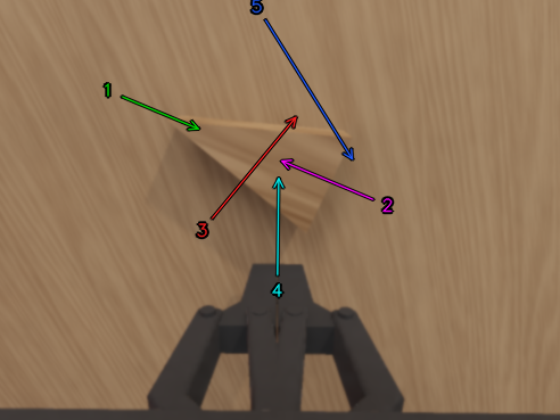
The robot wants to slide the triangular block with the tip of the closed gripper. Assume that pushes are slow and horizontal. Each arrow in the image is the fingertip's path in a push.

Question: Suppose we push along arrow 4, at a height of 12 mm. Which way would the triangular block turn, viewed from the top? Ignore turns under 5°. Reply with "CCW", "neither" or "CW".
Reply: CCW
